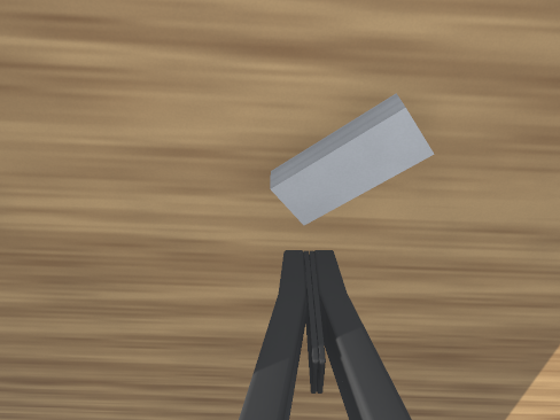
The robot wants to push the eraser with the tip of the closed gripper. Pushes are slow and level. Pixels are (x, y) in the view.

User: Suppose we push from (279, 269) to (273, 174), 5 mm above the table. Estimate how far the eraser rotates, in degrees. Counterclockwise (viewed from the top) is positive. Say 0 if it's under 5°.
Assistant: -24

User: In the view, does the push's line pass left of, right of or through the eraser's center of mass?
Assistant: Left of it

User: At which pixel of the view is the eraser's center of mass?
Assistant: (347, 163)

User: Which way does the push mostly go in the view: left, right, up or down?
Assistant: up
